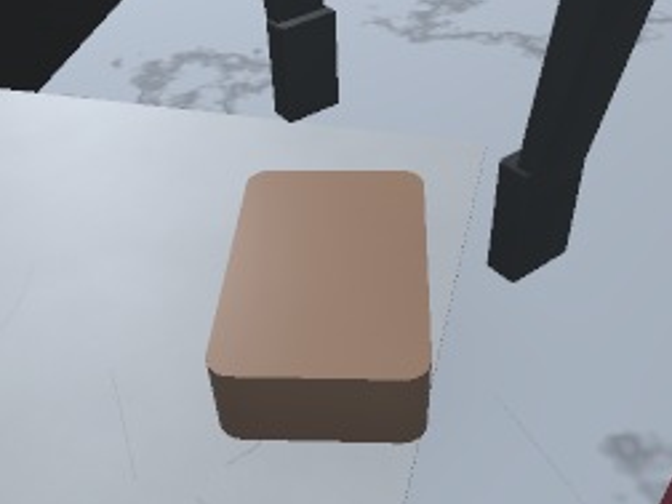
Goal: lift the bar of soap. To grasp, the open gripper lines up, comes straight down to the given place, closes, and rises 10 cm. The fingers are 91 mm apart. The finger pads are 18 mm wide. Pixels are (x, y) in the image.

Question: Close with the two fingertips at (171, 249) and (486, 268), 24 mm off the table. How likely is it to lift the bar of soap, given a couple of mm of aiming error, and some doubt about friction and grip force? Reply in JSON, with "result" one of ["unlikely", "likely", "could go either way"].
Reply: {"result": "could go either way"}
